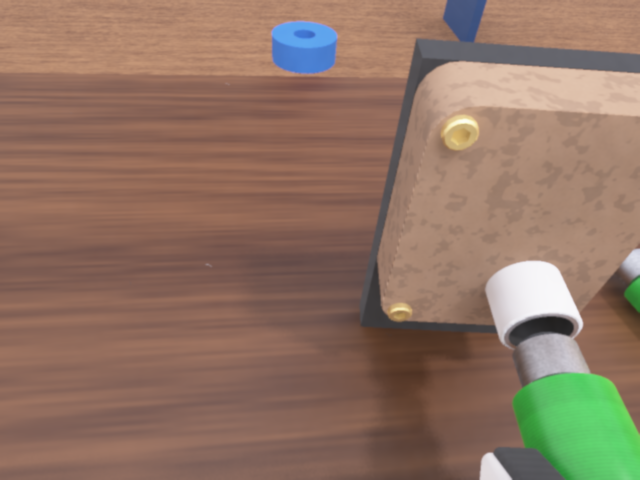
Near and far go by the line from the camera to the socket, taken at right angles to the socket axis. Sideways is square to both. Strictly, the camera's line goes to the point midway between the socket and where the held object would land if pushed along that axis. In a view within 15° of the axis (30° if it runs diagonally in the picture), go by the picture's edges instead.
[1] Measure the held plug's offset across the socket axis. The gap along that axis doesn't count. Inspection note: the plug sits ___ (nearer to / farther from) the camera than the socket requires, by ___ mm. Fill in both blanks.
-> Farther from, 1.2 mm
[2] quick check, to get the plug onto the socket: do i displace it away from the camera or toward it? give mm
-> toward the camera, 1.2 mm
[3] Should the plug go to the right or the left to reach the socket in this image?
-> The right
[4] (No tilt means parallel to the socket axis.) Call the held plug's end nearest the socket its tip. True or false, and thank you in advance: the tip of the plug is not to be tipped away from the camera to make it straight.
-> True
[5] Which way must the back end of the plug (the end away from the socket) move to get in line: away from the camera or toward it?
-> Away from the camera
